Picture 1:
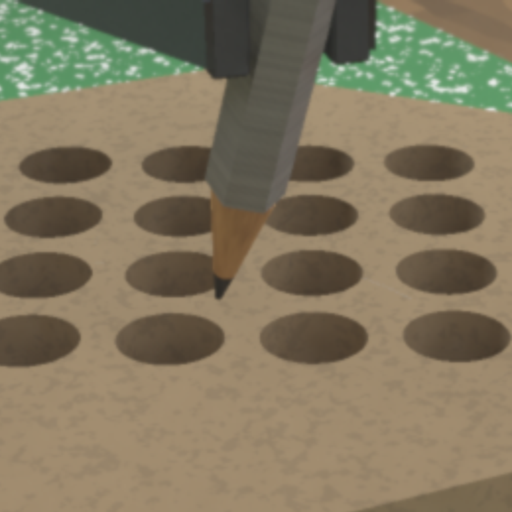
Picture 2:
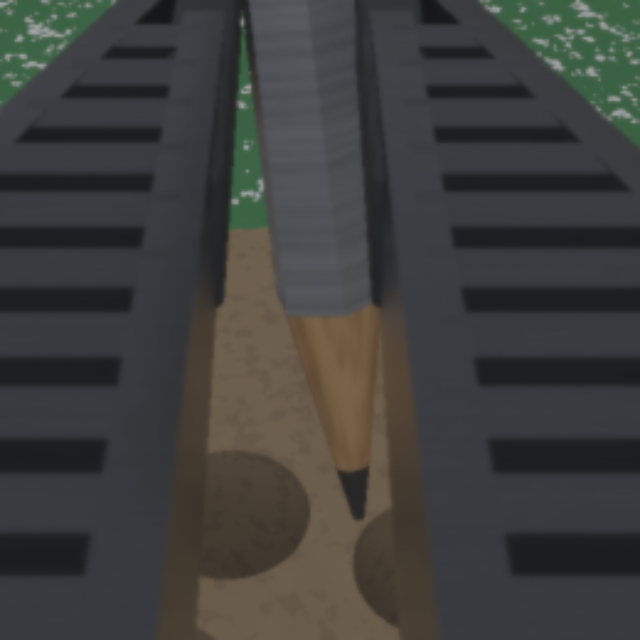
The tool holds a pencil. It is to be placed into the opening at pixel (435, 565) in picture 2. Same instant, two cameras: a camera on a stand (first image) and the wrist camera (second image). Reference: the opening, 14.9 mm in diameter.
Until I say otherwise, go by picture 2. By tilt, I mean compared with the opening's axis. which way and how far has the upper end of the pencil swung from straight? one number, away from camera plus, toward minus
+18°
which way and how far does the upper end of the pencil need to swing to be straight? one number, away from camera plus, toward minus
-18°
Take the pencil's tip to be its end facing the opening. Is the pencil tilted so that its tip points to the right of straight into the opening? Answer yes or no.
yes
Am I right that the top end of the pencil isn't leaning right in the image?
Yes
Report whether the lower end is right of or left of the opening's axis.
Left
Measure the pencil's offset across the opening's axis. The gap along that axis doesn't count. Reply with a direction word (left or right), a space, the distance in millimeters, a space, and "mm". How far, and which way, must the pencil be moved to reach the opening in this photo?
right 6.9 mm
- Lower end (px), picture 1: (218, 297)
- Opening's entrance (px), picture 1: (170, 338)
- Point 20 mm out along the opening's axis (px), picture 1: (162, 203)
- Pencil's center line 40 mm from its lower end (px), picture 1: (276, 59)
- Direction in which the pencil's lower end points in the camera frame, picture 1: [-0.24, 0.65, 0.72]
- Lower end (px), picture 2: (358, 517)
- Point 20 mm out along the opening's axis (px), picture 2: (442, 385)
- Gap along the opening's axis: 5.3 mm
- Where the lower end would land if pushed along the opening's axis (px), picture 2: (358, 563)
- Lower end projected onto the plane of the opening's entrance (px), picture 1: (219, 331)
